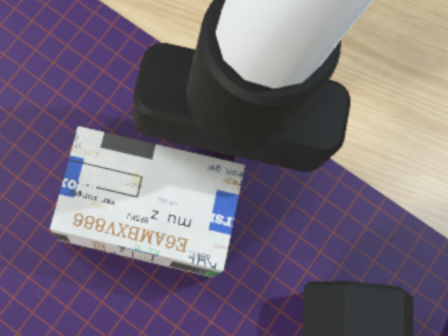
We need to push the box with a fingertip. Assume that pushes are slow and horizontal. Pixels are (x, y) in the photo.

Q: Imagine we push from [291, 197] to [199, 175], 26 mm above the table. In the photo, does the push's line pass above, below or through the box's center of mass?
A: Above it

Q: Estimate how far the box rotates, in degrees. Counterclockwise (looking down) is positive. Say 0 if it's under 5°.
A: 15
